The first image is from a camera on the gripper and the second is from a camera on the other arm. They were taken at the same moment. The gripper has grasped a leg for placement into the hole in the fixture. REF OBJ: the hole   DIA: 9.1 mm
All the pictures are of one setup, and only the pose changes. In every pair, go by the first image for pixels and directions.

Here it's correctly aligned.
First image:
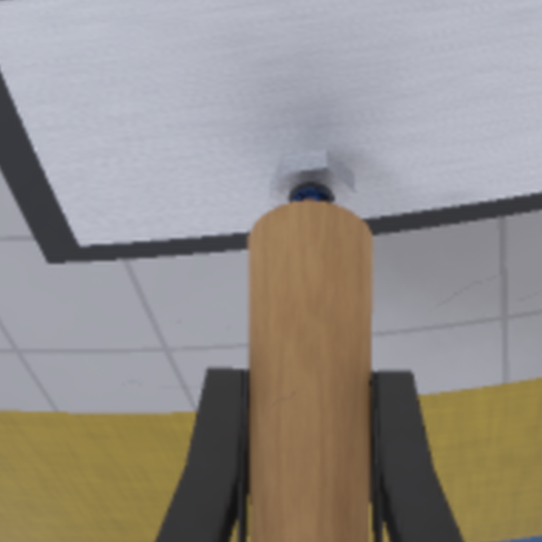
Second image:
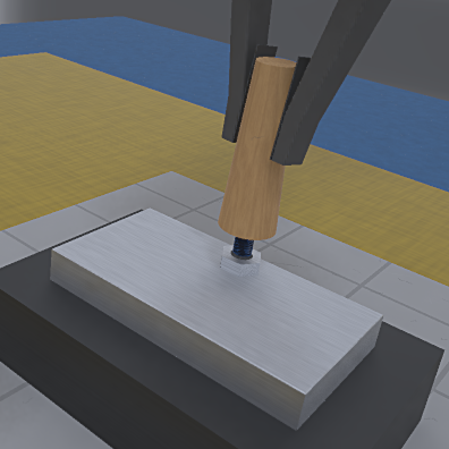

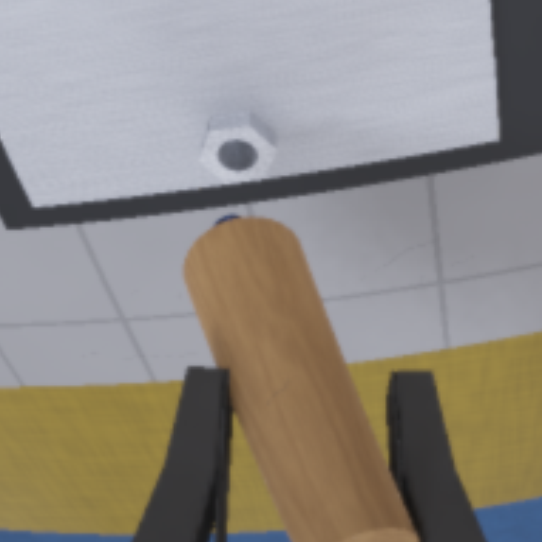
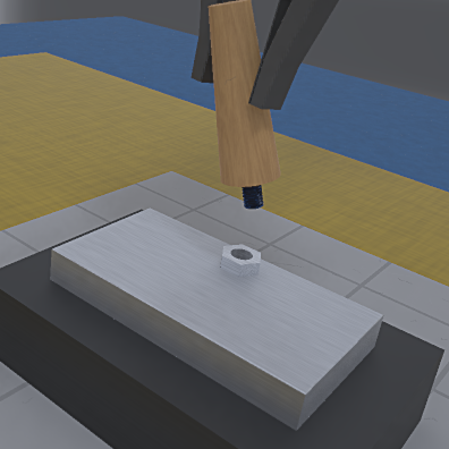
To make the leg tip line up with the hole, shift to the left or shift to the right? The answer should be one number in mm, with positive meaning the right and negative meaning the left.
0.6
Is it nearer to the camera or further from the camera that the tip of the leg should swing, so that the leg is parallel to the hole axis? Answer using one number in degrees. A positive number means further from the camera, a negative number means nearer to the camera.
-9
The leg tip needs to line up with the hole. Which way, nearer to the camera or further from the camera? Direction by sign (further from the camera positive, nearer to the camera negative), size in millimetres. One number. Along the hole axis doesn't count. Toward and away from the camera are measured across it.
-1.2

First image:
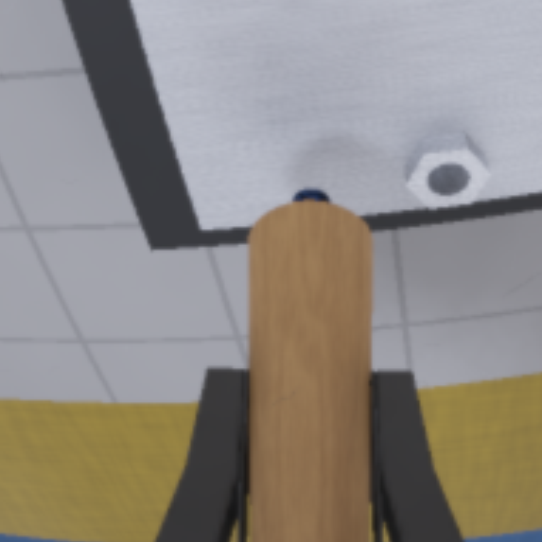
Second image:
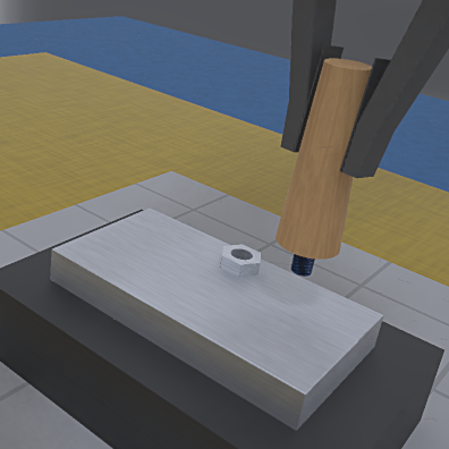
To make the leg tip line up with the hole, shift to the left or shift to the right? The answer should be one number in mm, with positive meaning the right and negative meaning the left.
27.9
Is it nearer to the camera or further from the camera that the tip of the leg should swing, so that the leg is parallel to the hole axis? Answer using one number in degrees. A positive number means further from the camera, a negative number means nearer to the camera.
0
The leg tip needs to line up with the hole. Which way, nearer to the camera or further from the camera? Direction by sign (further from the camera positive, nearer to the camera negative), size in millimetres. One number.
3.3

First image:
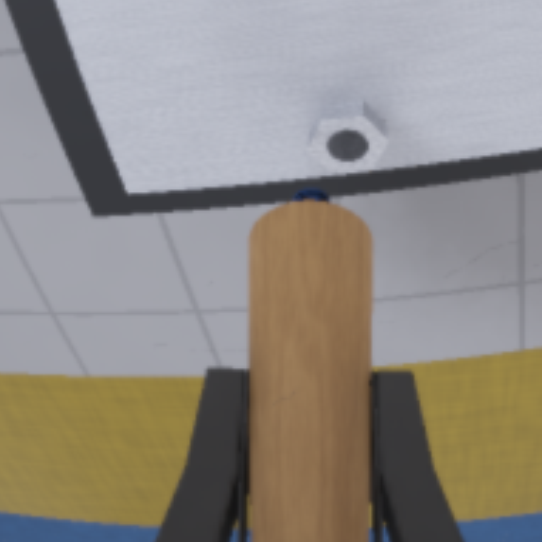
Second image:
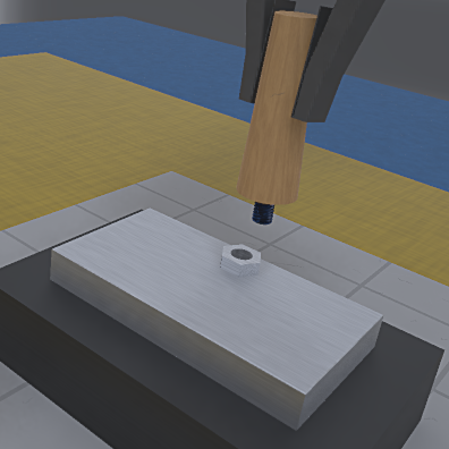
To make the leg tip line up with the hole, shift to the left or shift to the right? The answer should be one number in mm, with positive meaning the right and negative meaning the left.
7.2
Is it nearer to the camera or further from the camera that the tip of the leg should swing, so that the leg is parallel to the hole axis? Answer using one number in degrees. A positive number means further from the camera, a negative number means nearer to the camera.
0
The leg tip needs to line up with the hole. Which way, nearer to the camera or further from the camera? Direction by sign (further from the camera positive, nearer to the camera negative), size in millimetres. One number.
0.7

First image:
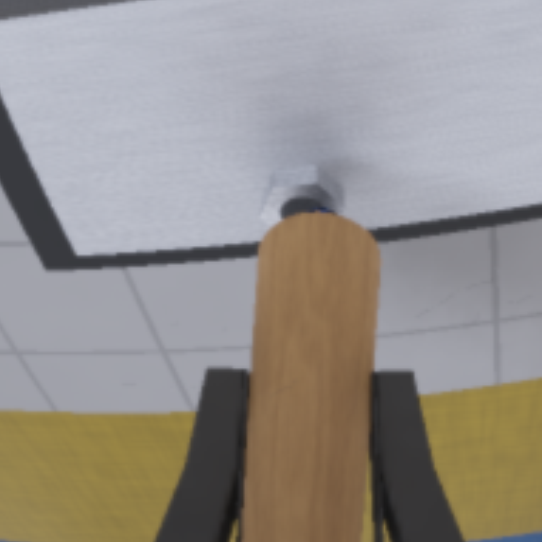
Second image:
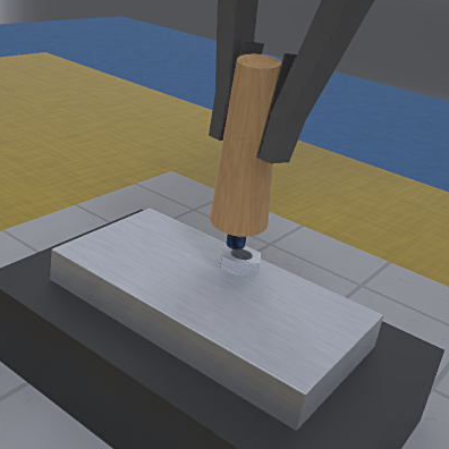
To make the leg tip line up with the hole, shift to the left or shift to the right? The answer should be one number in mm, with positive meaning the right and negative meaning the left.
-4.0
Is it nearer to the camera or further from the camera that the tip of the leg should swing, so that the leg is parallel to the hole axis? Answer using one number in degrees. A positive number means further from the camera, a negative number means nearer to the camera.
-7
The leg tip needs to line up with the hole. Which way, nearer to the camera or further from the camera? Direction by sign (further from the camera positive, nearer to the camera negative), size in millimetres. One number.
-0.1

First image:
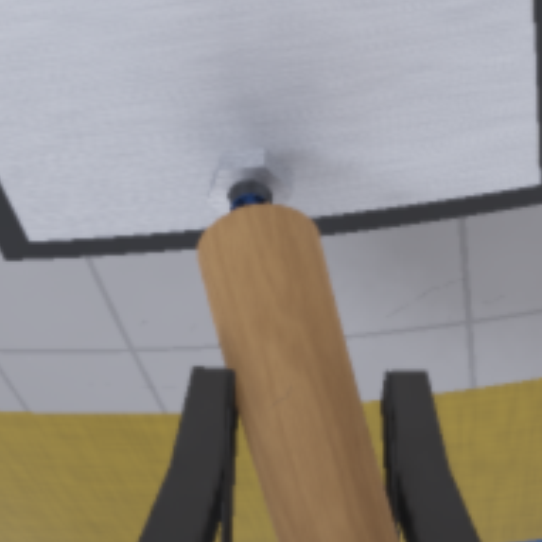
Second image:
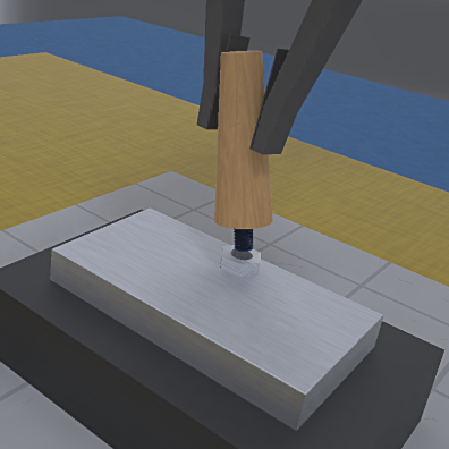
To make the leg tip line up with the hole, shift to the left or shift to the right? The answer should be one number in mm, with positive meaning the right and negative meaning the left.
0.1
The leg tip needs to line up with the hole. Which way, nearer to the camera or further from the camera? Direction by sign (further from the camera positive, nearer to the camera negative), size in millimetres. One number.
-0.5
